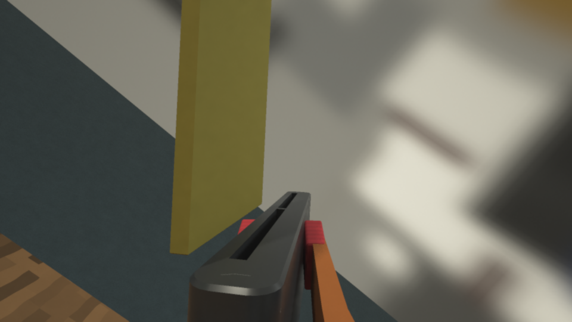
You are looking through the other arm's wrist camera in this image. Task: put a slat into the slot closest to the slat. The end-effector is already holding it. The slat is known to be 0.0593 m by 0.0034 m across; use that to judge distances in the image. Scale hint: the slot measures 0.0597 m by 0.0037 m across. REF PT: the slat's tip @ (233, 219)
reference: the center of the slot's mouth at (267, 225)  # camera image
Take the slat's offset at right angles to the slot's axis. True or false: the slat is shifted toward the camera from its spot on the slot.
True
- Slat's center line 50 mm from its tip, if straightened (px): (242, 44)
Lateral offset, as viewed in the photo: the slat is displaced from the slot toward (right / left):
Left
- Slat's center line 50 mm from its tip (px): (241, 44)
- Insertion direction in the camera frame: [-0.05, 1.00, 0.00]
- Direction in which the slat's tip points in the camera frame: [-0.05, 1.00, 0.00]
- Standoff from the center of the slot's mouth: 2.8 mm
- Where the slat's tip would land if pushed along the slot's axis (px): (232, 229)
